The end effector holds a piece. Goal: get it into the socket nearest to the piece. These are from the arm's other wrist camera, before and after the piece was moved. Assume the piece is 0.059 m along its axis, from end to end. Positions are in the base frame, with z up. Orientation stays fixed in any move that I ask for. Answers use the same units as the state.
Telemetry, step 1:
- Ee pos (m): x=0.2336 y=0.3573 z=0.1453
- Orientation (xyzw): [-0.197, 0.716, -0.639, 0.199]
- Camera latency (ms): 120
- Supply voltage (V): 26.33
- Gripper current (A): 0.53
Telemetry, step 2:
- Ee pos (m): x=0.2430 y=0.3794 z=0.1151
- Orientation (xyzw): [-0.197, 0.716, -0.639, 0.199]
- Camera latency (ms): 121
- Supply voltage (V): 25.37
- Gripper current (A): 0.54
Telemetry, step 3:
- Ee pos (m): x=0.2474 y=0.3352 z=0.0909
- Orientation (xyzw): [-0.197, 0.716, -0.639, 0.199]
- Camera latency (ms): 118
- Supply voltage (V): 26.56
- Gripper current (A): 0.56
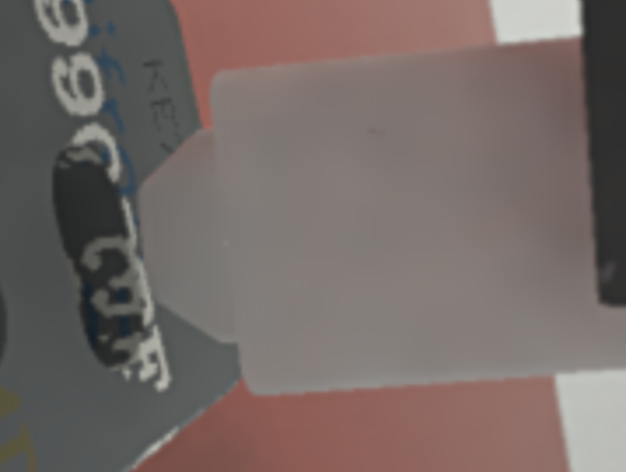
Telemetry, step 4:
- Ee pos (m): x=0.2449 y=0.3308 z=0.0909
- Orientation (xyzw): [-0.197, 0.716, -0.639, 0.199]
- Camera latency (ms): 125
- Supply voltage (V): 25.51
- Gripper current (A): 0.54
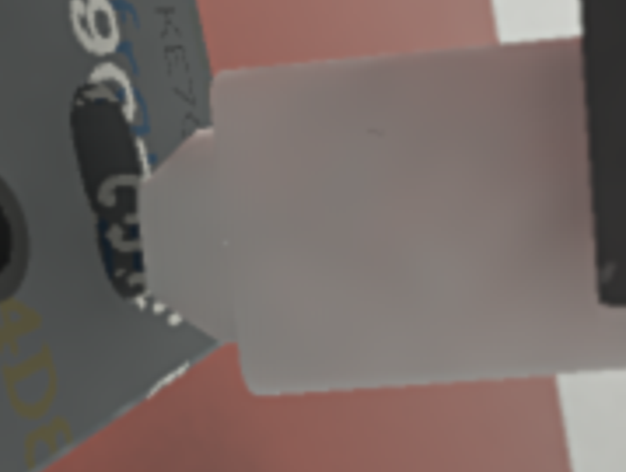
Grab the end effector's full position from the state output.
x=0.2449 y=0.3308 z=0.0909
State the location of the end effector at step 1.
x=0.2336 y=0.3573 z=0.1453
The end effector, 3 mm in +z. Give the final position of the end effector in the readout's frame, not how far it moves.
x=0.2449 y=0.3308 z=0.0939
